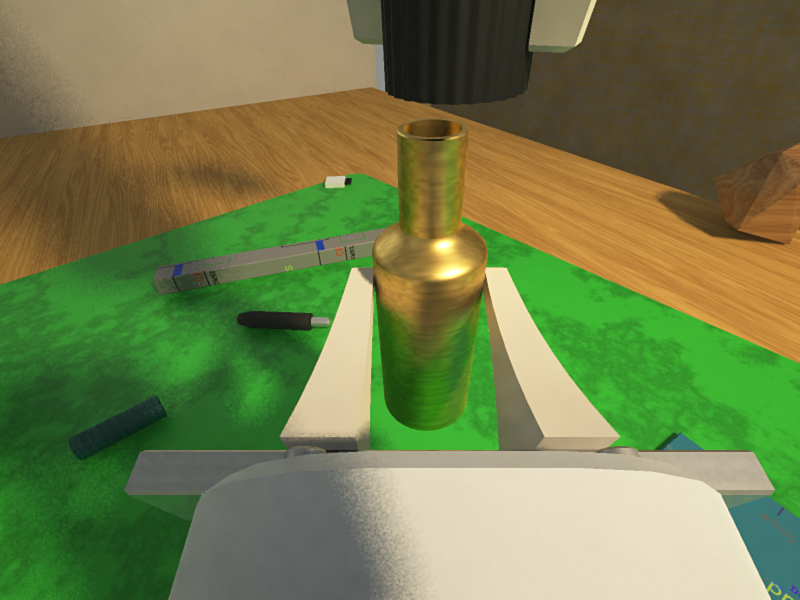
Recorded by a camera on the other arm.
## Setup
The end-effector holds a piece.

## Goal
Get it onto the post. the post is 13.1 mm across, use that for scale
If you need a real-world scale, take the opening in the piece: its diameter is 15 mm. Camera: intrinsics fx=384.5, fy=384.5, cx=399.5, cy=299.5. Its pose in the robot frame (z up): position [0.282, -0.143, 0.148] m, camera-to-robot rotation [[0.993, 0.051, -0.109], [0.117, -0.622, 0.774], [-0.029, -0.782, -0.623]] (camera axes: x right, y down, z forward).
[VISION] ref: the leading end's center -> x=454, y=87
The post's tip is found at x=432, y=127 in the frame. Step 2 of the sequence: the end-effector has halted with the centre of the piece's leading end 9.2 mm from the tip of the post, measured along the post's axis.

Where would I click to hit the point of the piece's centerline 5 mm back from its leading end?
x=457, y=43
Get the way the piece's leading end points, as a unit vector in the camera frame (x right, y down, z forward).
[0.03, 0.77, 0.64]
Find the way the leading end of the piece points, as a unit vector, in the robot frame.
[0.00, 0.02, -1.00]
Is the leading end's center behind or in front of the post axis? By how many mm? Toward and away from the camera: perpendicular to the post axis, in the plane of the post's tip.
14.1 mm in front
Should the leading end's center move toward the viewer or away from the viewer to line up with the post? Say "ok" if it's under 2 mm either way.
Away
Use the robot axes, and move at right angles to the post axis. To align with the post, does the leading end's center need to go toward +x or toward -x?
-x
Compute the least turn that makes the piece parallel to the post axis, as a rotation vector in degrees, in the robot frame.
[0, 0, 0]
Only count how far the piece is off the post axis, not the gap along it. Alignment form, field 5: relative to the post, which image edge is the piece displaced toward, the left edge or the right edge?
Right edge
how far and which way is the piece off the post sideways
3.2 mm right
